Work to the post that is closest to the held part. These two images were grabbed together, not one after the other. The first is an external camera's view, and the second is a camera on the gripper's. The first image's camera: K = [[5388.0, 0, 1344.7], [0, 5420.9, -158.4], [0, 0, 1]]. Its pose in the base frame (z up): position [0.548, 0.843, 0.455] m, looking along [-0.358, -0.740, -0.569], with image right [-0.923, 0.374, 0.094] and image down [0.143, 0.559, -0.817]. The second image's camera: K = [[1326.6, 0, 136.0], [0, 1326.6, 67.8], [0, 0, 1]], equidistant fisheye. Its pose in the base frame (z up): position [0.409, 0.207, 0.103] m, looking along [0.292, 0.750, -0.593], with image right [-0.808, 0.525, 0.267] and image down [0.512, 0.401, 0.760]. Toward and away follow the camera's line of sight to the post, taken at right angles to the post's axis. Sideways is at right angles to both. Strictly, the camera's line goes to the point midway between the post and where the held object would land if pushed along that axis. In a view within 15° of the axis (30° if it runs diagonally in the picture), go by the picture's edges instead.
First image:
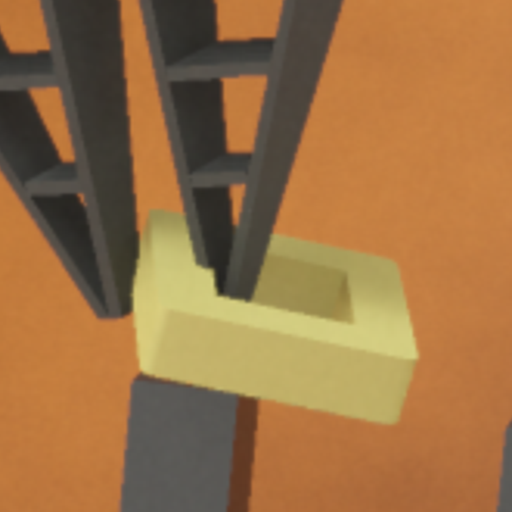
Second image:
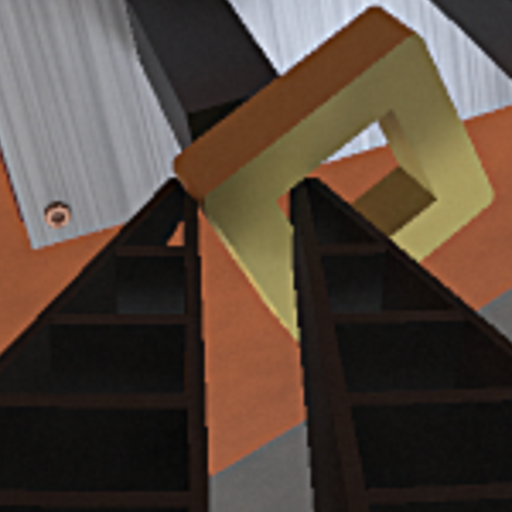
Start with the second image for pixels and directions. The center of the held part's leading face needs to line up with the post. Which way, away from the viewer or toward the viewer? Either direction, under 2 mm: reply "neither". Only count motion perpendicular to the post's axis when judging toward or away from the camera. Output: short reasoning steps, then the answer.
The second image: leading end at (322, 164), post at (245, 144)
The first image: leading end at (261, 348), post at (197, 374)
Let g be the gap along the axis, d the offset away from the second image's camera, and s the offset to the right in the second image
s ≈ 6.8 mm
In the second image it looks 6.8 mm out along the axis: 0.53 g + 0.85 d - 0.03 s = 6.8
In the first image it looks 3.6 mm out along the axis: 0.97 g - 0.25 d + 0.02 s = 3.6
Solving: g = 4.9 mm, d = 5.2 mm
So: Toward

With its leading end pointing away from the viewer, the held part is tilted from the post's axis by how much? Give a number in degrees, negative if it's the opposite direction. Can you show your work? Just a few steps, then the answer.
If it were straight, the held part would be seen about 34° from end-on
It's seen about 44° from end-on
Its rear end leans 44 - 34 = 10° away from the viewer, so its leading end points toward the viewer
So: -10

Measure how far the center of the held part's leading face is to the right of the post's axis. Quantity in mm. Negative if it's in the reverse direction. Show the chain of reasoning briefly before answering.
Leading end at (322, 164), post at (245, 144)
Gap along the axis ≈ 4.9 mm
Pushed straight on, it lands at (310, 145)
Its miss has a component of 54.7 px to the right
Scale that way ≈ 8.0 px/mm
Offset = 54.7 / 8.0 = 6.8 mm
So: 6.8

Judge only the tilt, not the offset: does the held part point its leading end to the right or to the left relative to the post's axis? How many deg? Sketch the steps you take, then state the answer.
Leading end at (322, 164)
10 mm back along its center line: (365, 205)
If it were straight, that would be at (349, 204)
The difference has a component of 14.1 px to the right
At about 8.55 px/mm, that's 14.1 / 8.55 = 1.6 mm
Its rear end leans asin(1.6 / 10) = 9° that way, so its leading end points to the left
So: 9° left

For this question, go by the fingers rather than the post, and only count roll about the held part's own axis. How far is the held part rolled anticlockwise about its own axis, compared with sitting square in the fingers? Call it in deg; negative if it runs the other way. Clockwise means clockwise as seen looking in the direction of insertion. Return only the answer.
29

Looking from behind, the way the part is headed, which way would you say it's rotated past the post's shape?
Counterclockwise.

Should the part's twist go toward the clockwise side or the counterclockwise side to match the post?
clockwise
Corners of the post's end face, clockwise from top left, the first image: (131, 379), (158, 355), (262, 368), (238, 393)
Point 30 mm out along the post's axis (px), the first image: (220, 132)
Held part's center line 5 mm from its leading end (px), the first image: (273, 311)
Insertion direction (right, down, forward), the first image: [-0.12, 0.98, 0.13]
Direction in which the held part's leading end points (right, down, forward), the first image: [-0.32, 0.92, 0.23]
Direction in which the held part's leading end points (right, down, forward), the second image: [-0.40, -0.43, 0.81]
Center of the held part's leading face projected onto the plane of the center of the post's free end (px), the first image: (258, 388)
